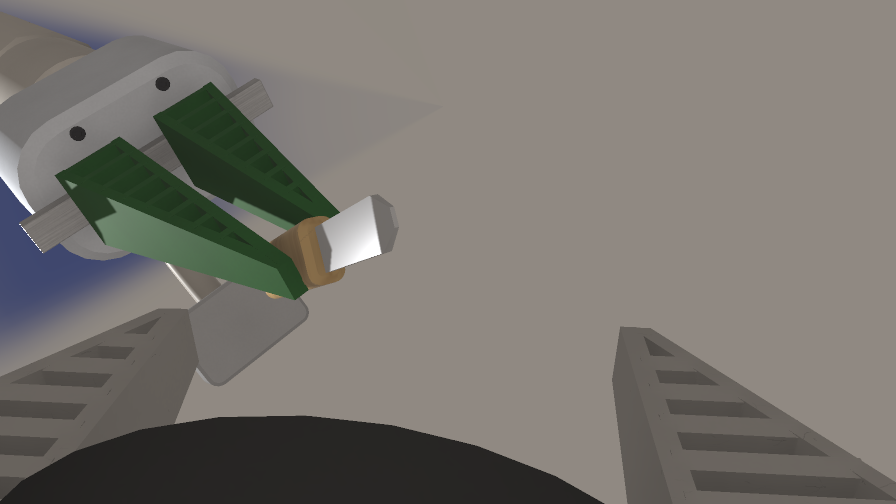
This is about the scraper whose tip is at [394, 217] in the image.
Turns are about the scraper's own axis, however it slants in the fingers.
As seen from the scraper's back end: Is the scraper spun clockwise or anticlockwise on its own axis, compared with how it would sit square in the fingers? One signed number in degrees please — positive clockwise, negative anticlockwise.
-23
